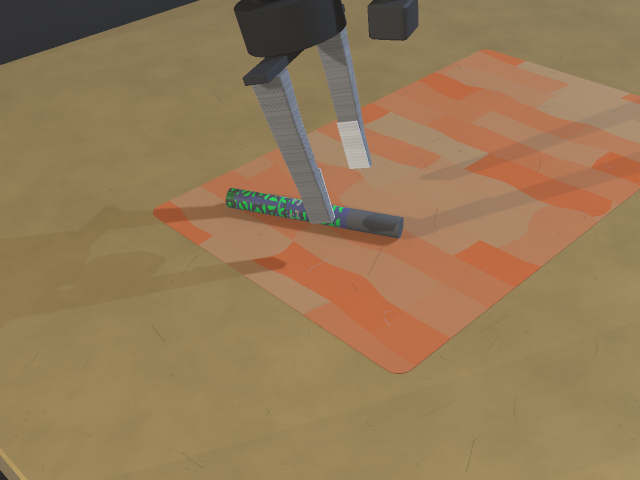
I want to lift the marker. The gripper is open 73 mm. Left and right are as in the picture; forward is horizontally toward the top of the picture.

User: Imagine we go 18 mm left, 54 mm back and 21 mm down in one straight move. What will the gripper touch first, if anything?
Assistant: The marker
